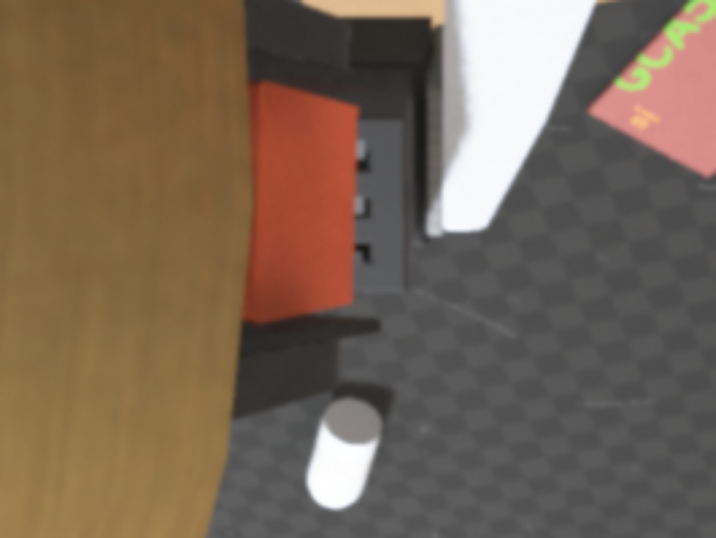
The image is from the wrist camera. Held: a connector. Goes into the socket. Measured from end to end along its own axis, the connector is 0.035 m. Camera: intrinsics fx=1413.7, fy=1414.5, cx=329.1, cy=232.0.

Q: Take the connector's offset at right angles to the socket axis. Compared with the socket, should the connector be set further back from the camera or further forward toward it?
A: Further back
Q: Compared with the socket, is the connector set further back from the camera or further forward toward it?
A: Further forward
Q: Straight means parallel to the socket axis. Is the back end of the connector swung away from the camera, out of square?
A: No
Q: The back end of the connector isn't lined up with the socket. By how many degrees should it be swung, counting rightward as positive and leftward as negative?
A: +15°
